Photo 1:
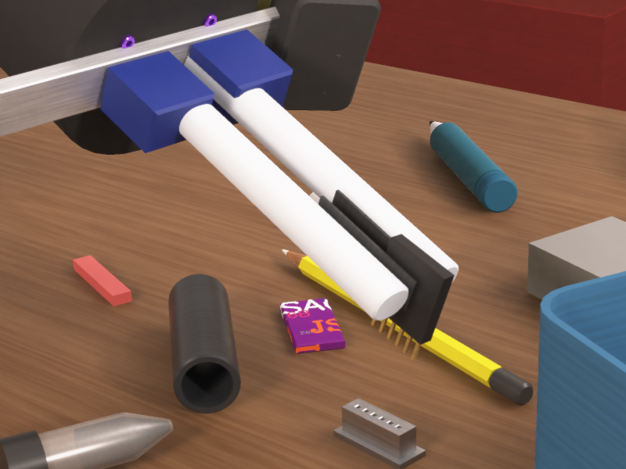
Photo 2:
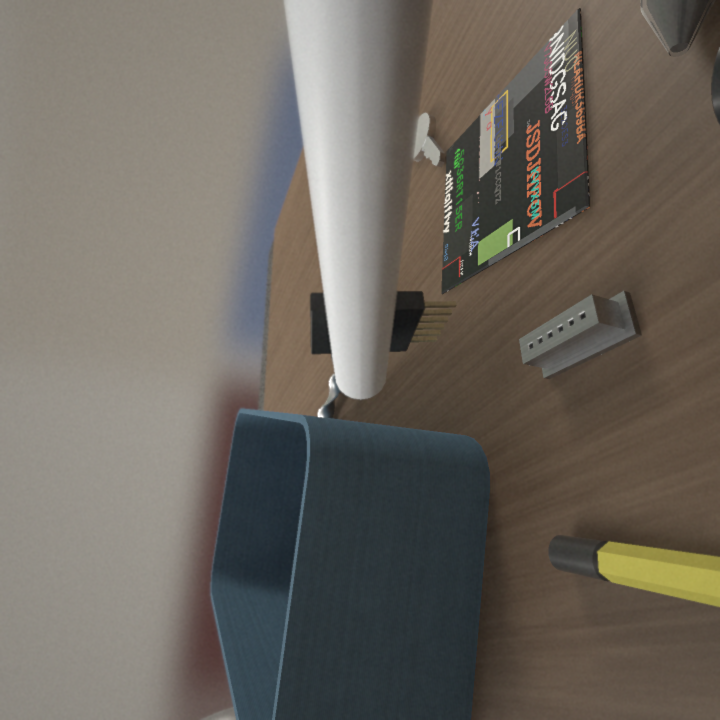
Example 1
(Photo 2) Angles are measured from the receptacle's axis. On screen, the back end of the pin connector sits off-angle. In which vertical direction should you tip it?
Up
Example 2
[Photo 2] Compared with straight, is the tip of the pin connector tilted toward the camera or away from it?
The tip is tilted 12° toward the camera.
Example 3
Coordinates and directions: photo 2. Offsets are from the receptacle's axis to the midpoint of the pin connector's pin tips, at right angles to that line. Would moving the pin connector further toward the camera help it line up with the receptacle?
Yes
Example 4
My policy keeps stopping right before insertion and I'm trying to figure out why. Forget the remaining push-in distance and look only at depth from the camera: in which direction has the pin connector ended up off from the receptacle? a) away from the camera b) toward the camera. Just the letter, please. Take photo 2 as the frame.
a
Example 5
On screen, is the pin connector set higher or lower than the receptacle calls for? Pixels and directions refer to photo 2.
lower
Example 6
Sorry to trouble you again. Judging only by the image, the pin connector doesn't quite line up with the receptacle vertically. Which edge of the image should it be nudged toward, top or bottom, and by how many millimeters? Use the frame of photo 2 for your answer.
Top, 3.9 mm
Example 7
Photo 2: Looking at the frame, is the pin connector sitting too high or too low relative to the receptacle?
Too low
